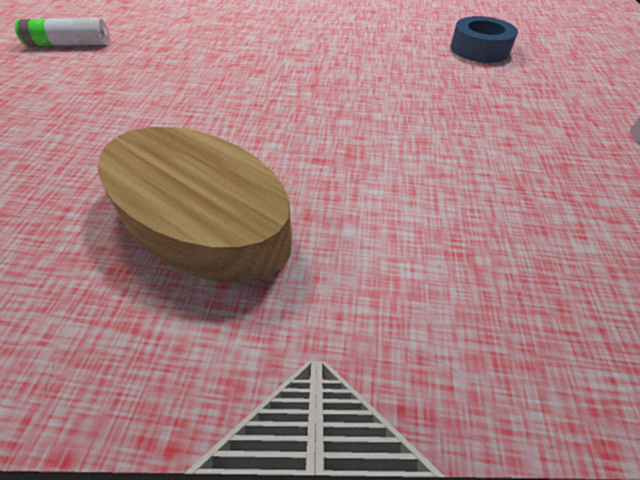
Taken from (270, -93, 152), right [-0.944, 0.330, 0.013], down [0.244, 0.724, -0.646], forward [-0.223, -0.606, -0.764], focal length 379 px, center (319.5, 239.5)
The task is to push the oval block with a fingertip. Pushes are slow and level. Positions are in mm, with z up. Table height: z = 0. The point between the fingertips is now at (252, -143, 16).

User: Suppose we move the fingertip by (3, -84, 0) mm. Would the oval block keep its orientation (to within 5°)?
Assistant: No
